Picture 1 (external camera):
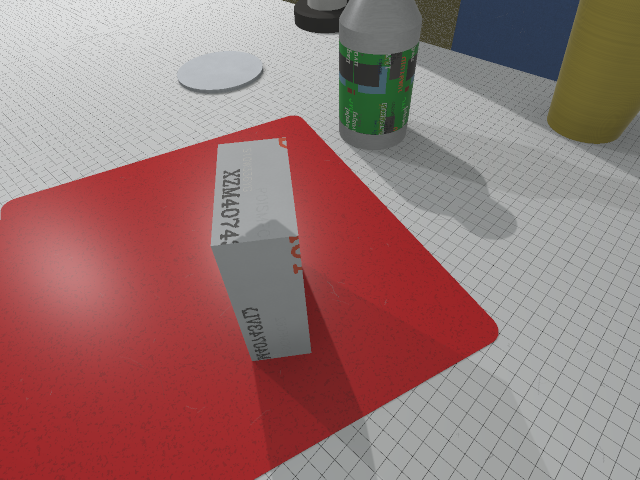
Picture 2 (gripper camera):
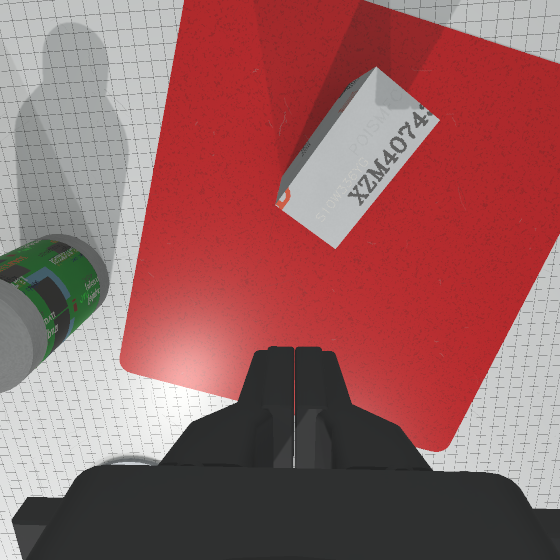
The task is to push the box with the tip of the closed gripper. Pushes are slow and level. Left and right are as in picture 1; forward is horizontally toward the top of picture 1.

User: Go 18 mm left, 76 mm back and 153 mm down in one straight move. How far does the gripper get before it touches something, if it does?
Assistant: About 87 mm
